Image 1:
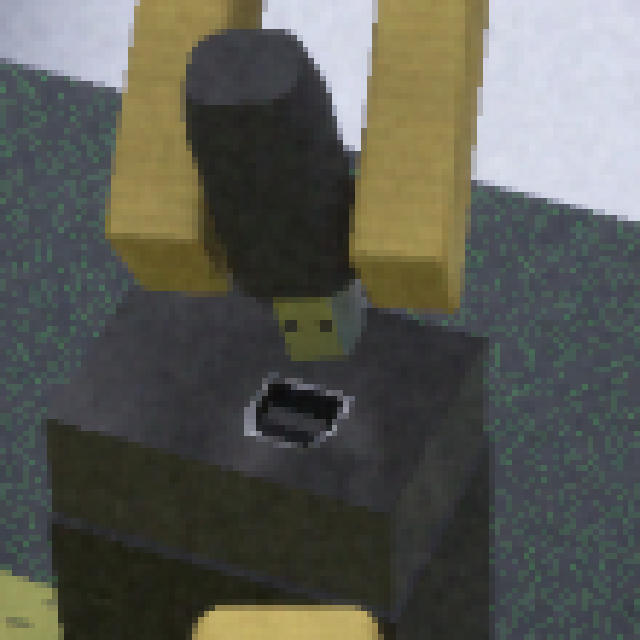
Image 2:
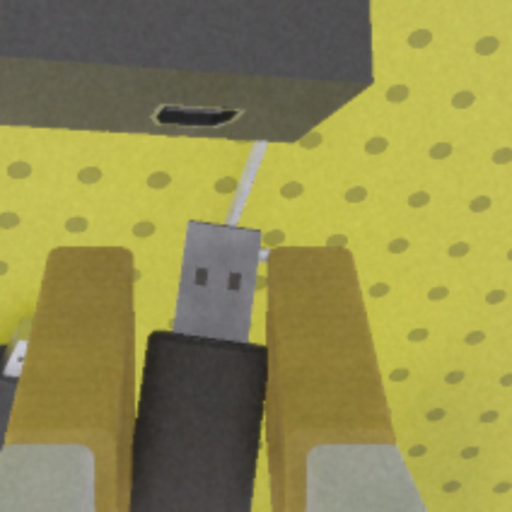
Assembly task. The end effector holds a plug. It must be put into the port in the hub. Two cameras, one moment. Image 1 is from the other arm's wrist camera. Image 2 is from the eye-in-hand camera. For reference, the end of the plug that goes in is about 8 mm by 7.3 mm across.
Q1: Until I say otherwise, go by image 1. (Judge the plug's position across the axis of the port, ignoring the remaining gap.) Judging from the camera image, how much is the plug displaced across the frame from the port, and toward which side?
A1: 3.3 mm toward the right
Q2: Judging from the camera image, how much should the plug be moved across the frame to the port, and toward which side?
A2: 3.3 mm toward the left
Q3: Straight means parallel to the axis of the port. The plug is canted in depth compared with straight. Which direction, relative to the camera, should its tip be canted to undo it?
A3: Toward the camera
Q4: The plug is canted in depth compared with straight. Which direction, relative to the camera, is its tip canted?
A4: Away from the camera
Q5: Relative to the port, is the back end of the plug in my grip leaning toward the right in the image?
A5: No
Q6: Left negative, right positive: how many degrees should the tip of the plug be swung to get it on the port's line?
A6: -9°
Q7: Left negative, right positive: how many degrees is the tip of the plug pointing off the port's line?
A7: 9°
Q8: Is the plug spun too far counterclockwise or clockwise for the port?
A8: Counterclockwise
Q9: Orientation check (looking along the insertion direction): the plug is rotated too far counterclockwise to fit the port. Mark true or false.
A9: True
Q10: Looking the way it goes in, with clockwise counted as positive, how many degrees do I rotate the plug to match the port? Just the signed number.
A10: +14
